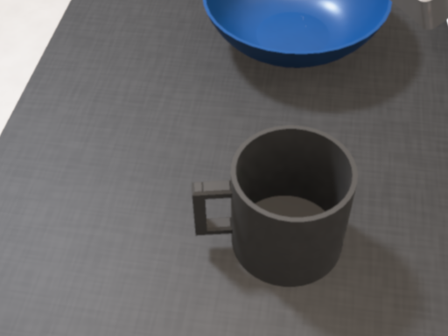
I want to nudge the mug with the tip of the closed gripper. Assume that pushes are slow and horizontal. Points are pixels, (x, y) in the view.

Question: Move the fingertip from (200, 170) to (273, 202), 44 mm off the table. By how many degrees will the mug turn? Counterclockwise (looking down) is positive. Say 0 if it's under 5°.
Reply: 0
